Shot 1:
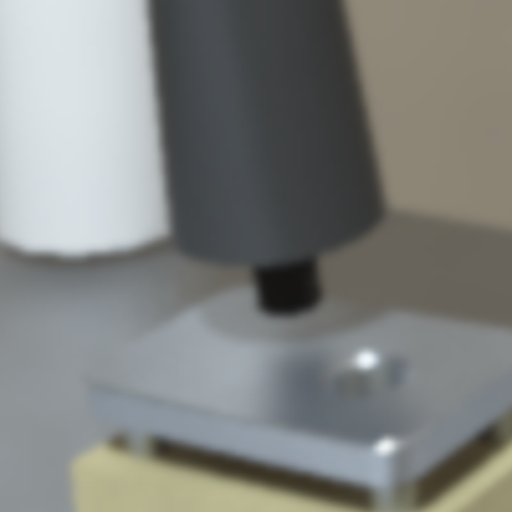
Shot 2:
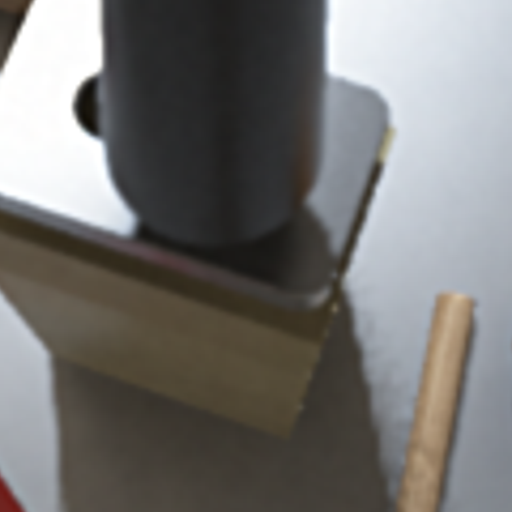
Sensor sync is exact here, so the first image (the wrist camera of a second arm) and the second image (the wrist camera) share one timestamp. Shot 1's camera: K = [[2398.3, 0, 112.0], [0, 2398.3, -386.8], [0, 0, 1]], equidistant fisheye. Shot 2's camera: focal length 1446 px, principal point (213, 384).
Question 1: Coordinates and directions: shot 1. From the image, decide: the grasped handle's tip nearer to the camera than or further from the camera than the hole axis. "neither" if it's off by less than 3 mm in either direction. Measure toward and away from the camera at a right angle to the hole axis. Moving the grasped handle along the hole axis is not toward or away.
Further

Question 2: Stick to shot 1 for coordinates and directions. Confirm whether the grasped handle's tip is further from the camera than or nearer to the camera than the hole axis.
Further
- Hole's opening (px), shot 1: (366, 375)
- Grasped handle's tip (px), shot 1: (290, 304)
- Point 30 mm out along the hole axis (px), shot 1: (326, 128)
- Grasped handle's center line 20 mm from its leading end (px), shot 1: (267, 148)
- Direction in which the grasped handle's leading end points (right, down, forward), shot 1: [0.16, 0.98, 0.13]
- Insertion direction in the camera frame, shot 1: [0.17, 0.98, 0.10]
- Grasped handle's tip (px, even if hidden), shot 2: (213, 180)
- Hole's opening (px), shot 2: (111, 105)
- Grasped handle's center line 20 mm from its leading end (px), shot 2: (213, 103)
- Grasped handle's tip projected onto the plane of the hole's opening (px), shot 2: (212, 192)
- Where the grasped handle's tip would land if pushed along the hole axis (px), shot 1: (295, 332)

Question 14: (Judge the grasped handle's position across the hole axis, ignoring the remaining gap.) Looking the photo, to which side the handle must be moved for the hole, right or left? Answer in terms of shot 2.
Left

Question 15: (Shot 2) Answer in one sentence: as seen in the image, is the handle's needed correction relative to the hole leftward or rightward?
Its needed correction is leftward.
